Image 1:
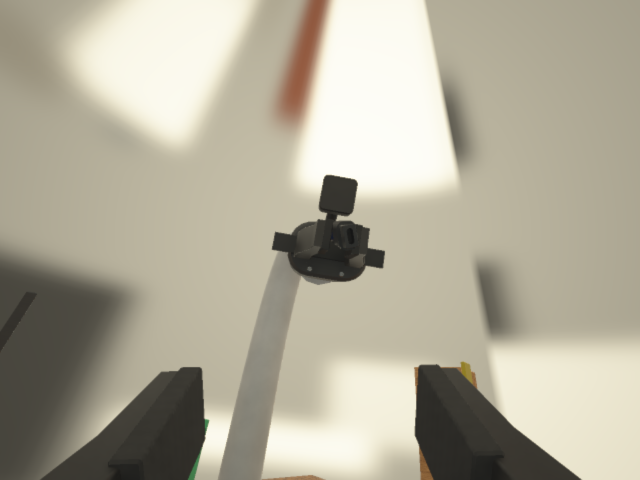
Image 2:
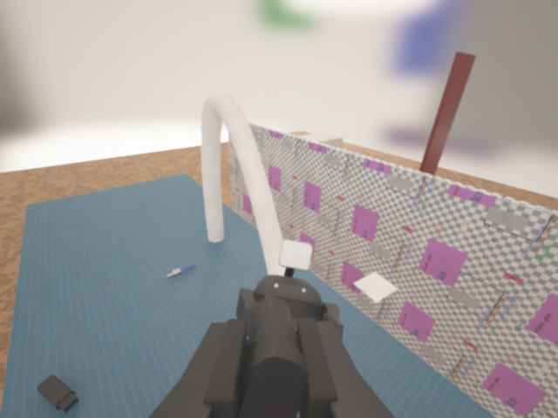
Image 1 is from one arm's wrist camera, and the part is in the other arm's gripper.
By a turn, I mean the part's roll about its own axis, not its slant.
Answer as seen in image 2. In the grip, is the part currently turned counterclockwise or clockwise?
clockwise
